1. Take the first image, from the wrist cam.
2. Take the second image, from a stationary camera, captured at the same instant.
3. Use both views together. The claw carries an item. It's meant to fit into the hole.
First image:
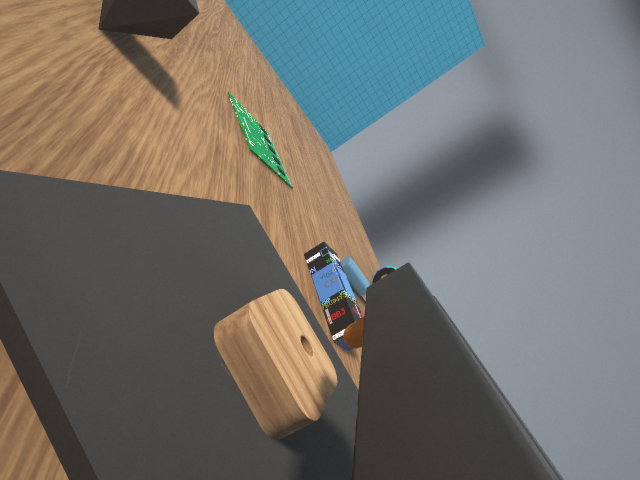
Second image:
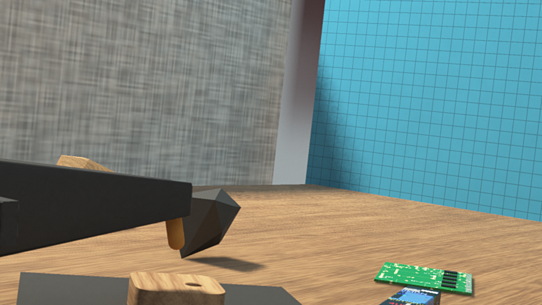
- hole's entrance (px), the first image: (307, 345)
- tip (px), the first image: (346, 341)
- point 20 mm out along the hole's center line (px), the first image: (355, 318)
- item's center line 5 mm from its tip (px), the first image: (358, 334)
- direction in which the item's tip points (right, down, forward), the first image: [-0.71, 0.56, 0.42]
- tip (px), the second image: (177, 249)
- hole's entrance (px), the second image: (194, 284)
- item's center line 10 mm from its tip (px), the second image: (174, 227)
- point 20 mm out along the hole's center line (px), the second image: (198, 241)
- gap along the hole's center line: 16.1 mm
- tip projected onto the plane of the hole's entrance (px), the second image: (173, 285)
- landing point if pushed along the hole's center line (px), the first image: (305, 364)
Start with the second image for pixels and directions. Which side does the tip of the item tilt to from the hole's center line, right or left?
right
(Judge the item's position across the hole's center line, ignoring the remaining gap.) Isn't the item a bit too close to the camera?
Yes
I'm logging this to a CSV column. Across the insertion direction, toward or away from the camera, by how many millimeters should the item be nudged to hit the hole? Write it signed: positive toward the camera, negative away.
-5.4
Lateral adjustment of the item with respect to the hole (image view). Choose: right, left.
Right
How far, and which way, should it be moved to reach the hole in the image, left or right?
9.1 mm right
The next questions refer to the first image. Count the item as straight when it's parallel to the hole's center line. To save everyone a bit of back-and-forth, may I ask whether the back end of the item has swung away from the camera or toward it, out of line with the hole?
Toward
